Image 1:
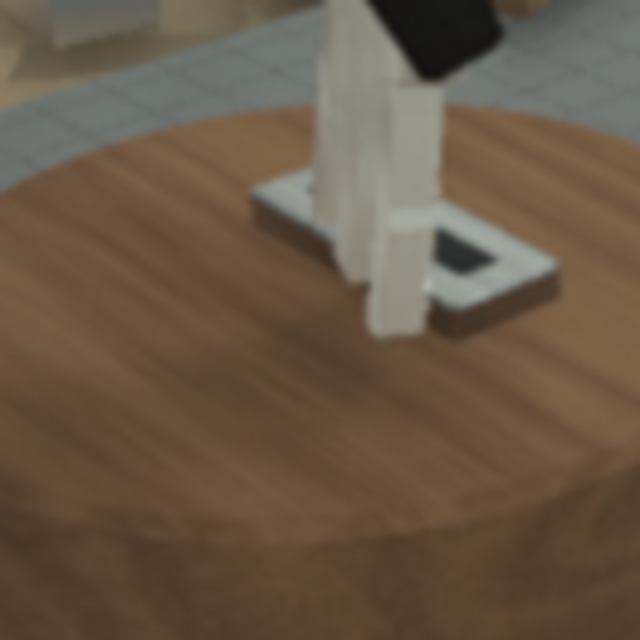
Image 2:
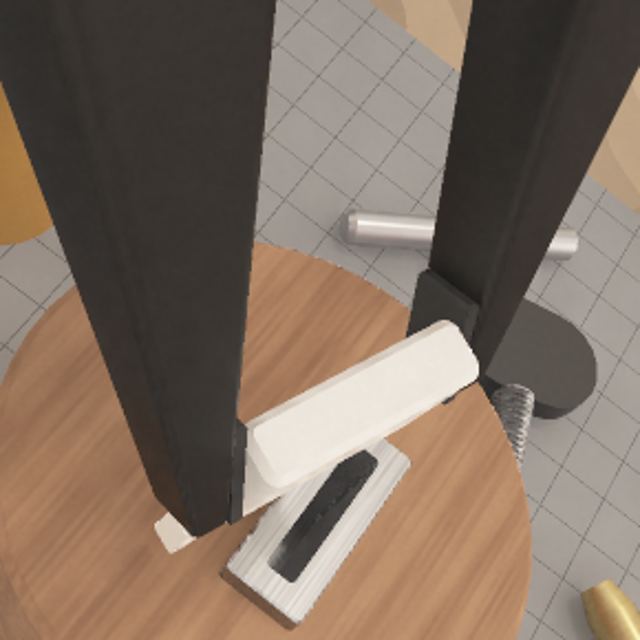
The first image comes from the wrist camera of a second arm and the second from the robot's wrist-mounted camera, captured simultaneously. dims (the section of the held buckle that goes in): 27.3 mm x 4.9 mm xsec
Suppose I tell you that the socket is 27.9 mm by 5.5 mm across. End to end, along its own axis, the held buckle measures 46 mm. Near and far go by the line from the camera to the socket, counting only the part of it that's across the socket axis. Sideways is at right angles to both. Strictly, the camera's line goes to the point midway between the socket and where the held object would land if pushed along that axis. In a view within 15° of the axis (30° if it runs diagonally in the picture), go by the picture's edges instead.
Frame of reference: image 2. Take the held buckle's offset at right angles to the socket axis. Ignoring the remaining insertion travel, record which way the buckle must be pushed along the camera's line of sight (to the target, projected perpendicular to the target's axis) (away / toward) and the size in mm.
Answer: Away, 13.0 mm
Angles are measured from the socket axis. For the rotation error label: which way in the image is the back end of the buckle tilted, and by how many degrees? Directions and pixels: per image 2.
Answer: Right, 6°
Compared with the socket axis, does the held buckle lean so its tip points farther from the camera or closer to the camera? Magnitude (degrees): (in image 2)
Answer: 6° farther
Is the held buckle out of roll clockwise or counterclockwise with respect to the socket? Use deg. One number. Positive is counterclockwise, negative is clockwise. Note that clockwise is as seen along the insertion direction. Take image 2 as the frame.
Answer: -21
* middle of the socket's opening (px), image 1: (400, 224)
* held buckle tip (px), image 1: (365, 270)
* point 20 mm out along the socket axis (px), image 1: (387, 53)
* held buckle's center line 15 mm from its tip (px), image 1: (375, 137)
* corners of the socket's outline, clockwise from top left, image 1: (303, 190), (344, 175), (502, 260), (461, 277)
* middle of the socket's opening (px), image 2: (324, 510)
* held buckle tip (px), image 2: (229, 502)
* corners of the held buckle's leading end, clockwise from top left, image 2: (152, 525), (285, 452), (301, 480), (169, 554)
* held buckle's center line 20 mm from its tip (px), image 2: (280, 464)
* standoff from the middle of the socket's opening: 3.7 mm
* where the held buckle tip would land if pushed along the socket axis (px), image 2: (221, 511)
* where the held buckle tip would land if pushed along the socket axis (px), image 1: (368, 302)
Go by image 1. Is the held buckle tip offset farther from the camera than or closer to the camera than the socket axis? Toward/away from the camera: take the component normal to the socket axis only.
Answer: closer
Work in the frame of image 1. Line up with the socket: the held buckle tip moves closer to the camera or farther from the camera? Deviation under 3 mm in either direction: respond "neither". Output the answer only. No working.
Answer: farther
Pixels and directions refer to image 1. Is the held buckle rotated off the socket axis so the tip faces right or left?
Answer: left
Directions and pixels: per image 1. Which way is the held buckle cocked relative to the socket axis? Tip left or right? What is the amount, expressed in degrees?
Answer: 8° left
